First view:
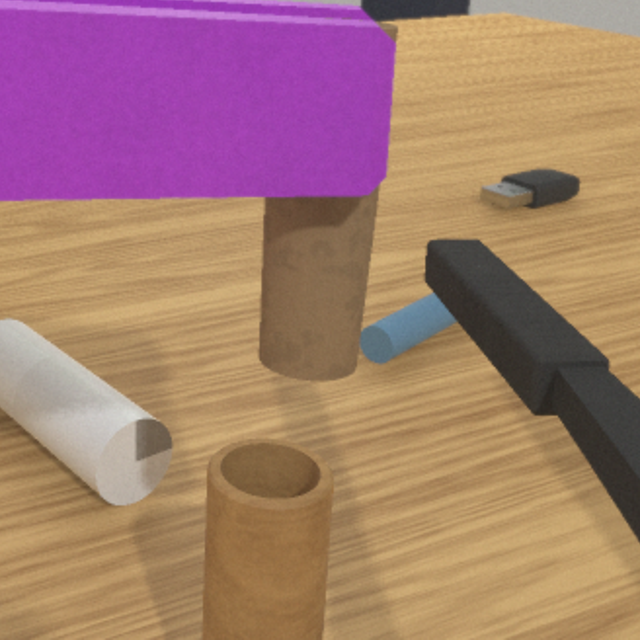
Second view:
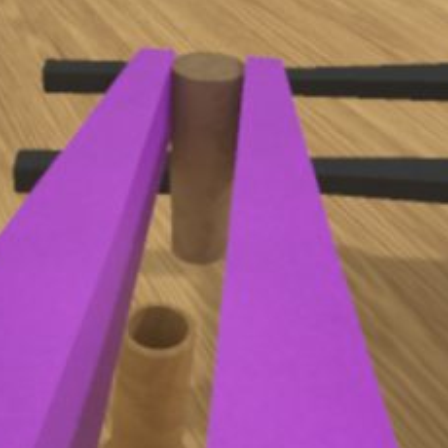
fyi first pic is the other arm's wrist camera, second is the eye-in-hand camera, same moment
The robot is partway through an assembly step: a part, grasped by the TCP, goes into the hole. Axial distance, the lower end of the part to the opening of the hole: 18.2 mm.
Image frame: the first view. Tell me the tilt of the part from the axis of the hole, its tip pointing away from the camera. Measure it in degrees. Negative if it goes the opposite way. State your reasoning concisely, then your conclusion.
If it were straight, the part would be seen about 64° from end-on
It's seen about 67° from end-on
Its back end leans 67 - 64 = 3° farther from the camera, so its tip points closer to the camera
Answer: -3

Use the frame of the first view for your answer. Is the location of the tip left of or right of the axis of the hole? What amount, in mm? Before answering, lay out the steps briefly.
Tip at [307, 360], hole at [270, 469]
Gap along the axis ≈ 18.2 mm
Pushed straight in, it lands at [298, 501]
Its miss has a component of 30.1 px right
Scale that way ≈ 8.46 px/mm
Offset = 30.1 / 8.46 = 3.6 mm
Answer: 3.6 mm right

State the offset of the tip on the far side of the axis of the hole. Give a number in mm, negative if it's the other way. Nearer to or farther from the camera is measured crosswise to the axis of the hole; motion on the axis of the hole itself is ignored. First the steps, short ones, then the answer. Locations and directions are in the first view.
The first view: tip at [307, 360], hole at [270, 469]
The second view: tip at [199, 247], hole at [158, 327]
Let g be the gap along the axis, d the offset away from the first view's camera, and s the offset to the right in the first view
s ≈ 3.6 mm
In the first view it looks 12.2 mm out along the axis: 0.85 g + 0.53 d - 0.01 s = 12.2
In the second view it looks 6.4 mm across the axis (right is positive): -0.99 d + 0.11 s = 6.4
Solving: g = 18.2 mm, d = -6.1 mm
Answer: -6.1

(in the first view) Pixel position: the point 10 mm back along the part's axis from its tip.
[314, 276]

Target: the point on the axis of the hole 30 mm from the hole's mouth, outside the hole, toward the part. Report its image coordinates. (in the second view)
[170, 201]

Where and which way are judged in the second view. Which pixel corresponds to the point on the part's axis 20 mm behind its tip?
[204, 156]

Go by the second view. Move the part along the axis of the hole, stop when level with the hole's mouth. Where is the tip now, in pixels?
[190, 319]

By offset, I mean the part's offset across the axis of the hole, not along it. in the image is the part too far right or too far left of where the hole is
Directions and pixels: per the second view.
too far right

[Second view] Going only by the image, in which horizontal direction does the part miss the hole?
Rightward

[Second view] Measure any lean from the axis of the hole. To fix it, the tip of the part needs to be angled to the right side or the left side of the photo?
It needs to be angled to the left side.
